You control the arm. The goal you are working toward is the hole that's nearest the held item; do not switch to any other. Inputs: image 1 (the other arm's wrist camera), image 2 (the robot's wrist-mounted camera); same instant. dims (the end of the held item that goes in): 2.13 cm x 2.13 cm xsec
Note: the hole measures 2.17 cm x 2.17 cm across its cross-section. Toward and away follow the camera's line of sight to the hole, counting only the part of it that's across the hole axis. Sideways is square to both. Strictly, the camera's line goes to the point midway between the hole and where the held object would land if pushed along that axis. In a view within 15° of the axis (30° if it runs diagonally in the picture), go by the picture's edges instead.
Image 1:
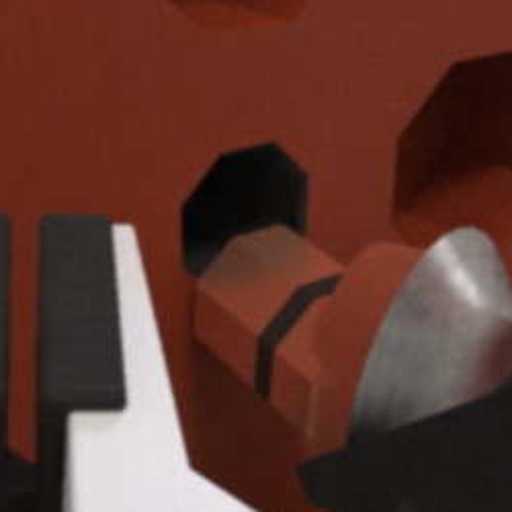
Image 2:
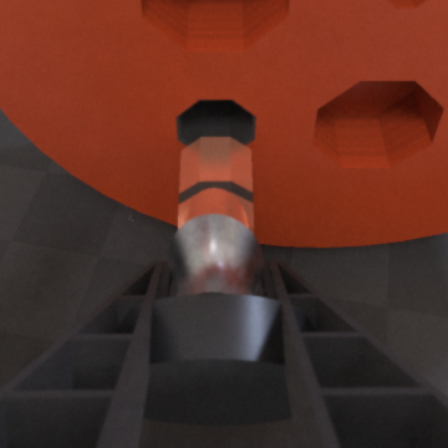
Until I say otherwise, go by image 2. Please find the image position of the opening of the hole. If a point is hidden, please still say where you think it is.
(216, 128)
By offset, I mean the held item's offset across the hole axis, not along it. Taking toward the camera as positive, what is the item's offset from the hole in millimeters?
-11.0 mm
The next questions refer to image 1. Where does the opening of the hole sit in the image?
(245, 220)
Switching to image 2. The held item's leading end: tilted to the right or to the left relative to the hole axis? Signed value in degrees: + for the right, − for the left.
0.6
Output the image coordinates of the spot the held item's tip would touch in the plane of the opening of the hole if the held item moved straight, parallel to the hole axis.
(216, 153)
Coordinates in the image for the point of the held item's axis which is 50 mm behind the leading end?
(216, 311)
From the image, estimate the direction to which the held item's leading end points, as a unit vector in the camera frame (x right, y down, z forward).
[0.00, -0.80, 0.61]
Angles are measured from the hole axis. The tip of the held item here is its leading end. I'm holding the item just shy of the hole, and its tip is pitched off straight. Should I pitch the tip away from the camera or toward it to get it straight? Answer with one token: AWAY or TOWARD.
AWAY
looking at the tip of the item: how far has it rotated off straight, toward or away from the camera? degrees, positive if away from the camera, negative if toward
-6.6°
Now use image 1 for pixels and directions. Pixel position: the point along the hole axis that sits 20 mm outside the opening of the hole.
(334, 266)
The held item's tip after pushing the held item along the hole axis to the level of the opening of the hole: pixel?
(245, 285)
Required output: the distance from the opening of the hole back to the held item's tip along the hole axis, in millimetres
1.4 mm
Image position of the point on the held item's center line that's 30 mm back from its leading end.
(383, 395)
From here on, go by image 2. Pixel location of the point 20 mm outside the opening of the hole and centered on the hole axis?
(216, 179)
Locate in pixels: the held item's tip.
(216, 156)
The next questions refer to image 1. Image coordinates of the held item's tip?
(250, 288)
